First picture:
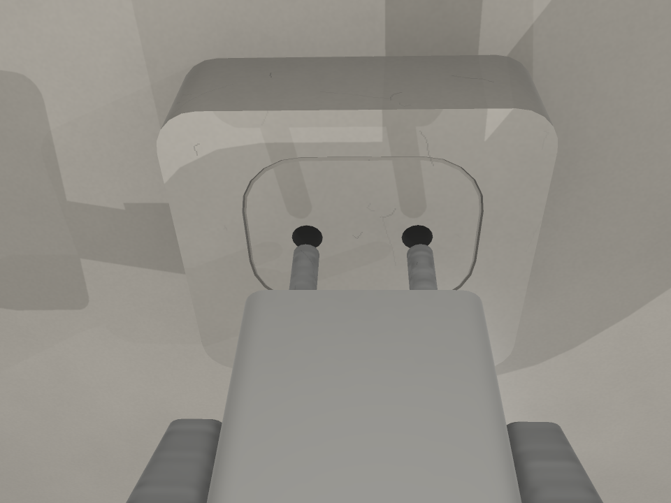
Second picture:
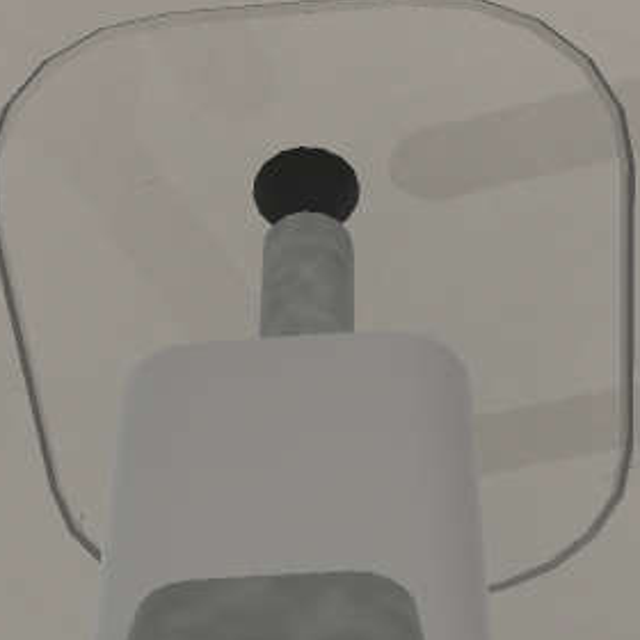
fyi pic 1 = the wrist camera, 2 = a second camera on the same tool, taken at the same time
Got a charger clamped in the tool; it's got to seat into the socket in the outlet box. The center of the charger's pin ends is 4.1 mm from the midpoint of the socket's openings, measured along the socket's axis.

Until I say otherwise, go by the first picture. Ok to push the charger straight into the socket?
Yes. It's lined up and straight, so slide it straight in.
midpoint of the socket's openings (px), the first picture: [362, 237]
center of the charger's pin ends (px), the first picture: [362, 252]
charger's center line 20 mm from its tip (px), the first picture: [363, 341]
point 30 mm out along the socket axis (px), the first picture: [362, 373]
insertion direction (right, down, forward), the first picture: [0.03, -0.65, 0.76]
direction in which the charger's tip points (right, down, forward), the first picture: [0.03, -0.65, 0.76]
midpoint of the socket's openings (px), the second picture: [323, 339]
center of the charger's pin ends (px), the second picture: [325, 391]
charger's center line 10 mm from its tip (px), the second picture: [324, 527]
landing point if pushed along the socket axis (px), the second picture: [325, 341]
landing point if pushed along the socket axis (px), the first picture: [362, 237]
